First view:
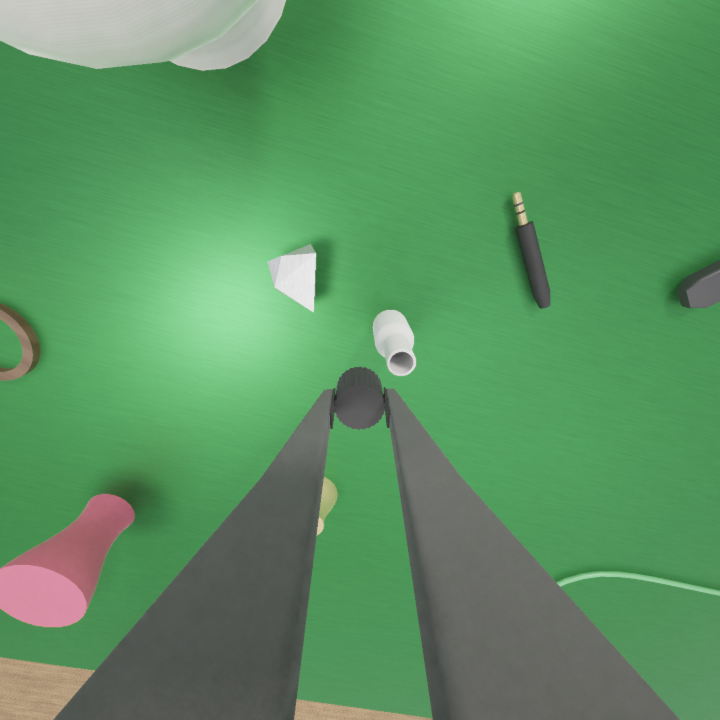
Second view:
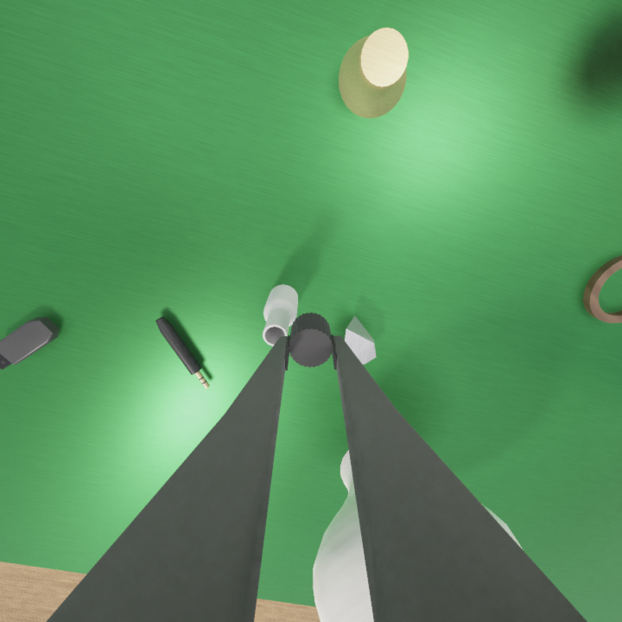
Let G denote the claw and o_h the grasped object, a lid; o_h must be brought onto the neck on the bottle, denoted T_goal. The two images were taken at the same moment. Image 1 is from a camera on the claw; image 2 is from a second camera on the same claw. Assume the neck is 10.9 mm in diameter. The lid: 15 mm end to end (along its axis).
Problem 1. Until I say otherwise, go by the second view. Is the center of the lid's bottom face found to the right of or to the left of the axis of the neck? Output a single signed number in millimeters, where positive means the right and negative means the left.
14.8
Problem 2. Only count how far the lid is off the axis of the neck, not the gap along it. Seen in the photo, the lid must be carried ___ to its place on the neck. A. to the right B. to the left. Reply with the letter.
B
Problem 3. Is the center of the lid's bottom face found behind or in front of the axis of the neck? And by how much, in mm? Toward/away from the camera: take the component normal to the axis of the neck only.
8.3 mm in front
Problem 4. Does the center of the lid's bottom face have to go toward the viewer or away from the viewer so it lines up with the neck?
away
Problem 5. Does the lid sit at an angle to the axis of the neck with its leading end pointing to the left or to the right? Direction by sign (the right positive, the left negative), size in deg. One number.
0
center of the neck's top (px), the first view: (401, 362)
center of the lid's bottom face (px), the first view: (359, 387)
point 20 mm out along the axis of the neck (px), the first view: (409, 386)
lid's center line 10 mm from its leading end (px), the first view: (359, 400)
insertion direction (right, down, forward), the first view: [-0.01, -0.37, 0.93]
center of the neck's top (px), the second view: (274, 335)
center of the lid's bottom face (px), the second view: (310, 330)
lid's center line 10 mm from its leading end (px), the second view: (310, 342)
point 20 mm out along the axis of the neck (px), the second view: (269, 359)
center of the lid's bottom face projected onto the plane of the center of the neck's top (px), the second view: (310, 322)
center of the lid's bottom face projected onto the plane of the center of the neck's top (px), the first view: (359, 378)
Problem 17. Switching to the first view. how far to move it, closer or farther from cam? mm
closer, 3.7 mm
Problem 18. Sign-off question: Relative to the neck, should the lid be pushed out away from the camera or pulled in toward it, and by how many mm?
In toward the camera, 3.7 mm
